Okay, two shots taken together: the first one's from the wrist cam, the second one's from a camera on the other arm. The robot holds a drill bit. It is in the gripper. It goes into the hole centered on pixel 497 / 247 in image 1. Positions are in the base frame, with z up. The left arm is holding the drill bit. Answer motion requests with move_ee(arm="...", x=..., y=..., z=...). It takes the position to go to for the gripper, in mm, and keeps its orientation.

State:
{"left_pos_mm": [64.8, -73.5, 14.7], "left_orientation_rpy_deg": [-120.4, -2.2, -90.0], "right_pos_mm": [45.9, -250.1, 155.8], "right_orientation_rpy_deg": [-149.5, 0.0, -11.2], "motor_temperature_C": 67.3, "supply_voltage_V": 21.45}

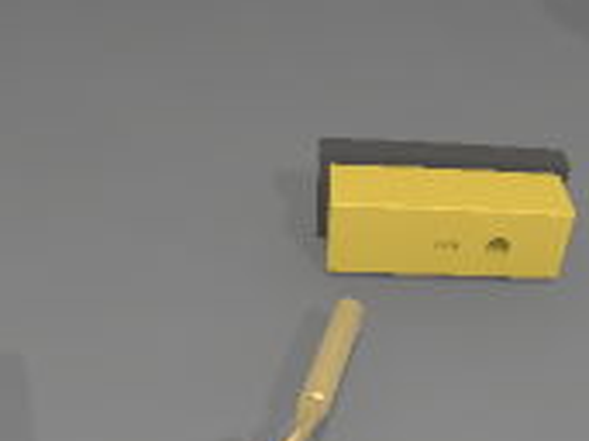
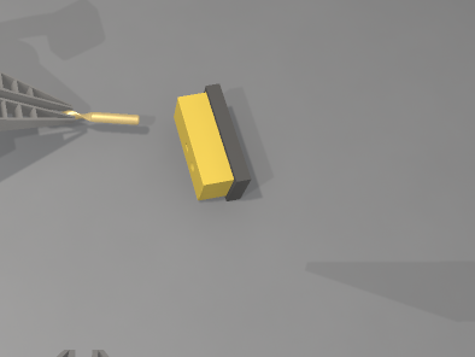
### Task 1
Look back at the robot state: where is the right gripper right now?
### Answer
[45.9, -250.1, 155.8]
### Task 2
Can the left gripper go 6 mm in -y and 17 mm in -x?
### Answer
move_ee(arm="left", x=47.8, y=-79.5, z=14.7)
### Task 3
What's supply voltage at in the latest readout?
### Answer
21.45 V
